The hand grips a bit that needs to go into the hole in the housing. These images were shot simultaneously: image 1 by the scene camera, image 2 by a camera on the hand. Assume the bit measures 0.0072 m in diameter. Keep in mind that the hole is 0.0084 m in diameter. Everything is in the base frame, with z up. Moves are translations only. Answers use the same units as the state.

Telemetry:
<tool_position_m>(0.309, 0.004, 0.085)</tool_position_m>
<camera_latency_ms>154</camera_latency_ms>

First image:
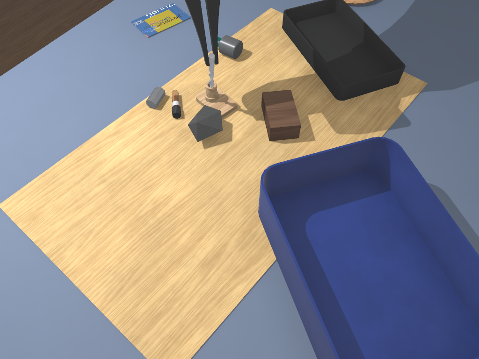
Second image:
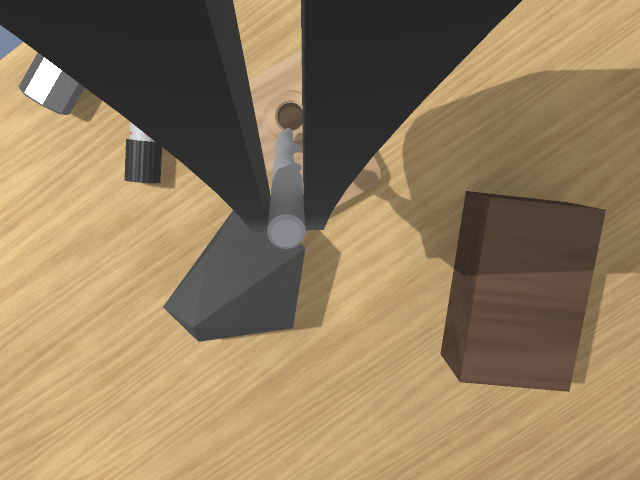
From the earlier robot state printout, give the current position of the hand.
(0.309, 0.004, 0.085)
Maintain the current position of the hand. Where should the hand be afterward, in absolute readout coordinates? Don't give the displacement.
(0.309, 0.004, 0.085)
